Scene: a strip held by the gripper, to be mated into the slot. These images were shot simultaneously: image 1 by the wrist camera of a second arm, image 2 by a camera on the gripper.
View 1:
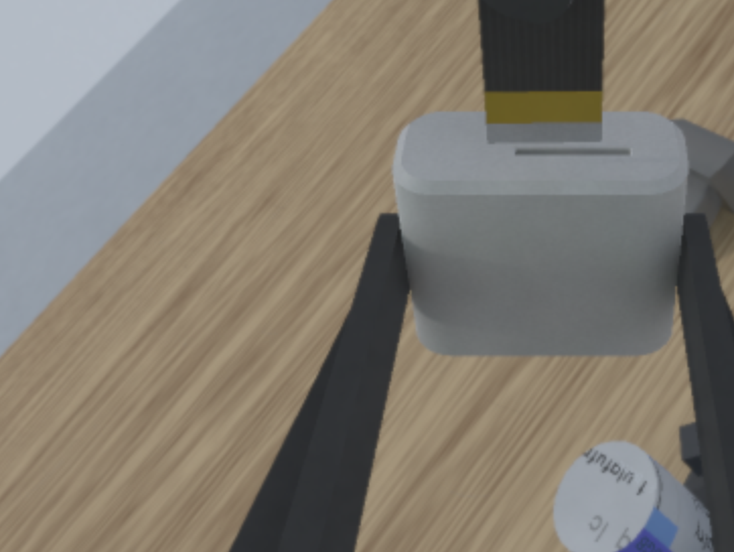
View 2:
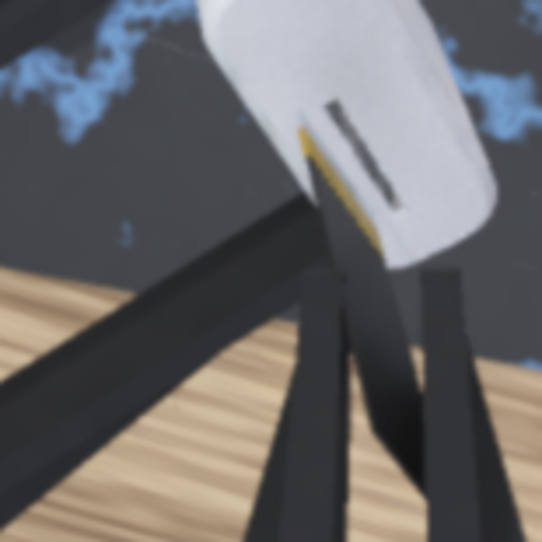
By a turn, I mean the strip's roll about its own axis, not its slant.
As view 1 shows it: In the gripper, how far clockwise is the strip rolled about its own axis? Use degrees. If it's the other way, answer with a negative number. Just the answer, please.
-26
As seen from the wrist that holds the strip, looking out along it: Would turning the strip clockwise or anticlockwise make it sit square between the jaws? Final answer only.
clockwise
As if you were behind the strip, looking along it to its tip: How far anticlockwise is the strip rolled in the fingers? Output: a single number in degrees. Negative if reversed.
26
